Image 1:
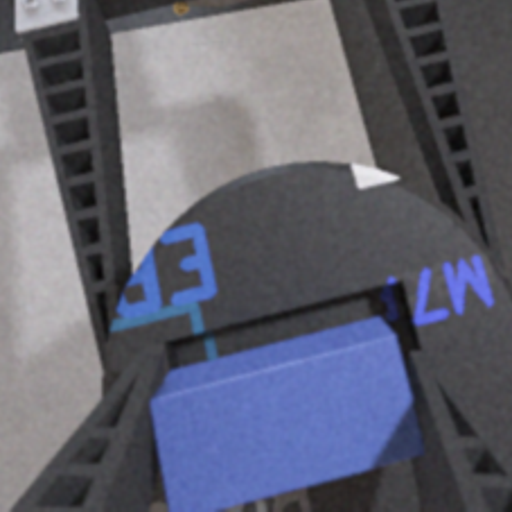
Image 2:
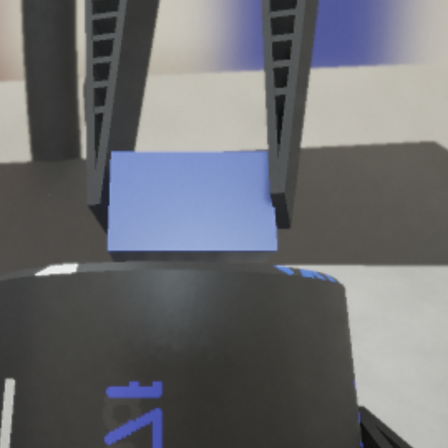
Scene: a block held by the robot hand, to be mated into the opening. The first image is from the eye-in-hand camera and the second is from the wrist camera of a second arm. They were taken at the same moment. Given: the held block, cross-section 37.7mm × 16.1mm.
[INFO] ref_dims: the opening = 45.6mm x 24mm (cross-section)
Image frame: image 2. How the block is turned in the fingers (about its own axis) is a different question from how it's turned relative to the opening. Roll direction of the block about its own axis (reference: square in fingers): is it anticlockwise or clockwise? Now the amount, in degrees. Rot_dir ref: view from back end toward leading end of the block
anticlockwise, 15 degrees

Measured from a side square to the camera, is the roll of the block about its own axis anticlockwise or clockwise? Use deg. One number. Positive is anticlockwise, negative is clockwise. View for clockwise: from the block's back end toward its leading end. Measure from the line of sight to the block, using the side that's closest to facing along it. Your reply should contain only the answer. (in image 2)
+2

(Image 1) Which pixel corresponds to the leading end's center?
(286, 393)

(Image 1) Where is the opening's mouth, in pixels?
(300, 380)

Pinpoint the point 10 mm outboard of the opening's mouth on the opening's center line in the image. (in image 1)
(301, 391)

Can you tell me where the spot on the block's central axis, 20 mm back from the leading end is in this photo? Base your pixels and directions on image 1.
(286, 421)

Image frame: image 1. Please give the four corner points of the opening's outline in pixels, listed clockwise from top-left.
(163, 341), (403, 279), (441, 420), (191, 487)

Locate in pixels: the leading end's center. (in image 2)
(191, 257)

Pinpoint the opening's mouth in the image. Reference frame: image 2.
(180, 284)

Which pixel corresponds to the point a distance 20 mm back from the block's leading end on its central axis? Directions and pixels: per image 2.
(189, 174)

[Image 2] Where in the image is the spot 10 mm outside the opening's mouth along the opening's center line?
(179, 240)

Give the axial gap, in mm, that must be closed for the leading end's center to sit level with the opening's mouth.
6 mm

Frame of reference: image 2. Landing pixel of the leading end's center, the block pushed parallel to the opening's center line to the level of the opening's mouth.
(191, 284)

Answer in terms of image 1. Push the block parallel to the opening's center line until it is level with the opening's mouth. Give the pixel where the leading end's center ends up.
(286, 385)

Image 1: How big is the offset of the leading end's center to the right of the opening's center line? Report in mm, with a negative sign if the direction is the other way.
-2

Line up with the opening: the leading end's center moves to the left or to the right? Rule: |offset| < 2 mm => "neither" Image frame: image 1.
right

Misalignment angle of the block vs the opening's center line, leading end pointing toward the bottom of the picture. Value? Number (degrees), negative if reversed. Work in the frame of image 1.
0
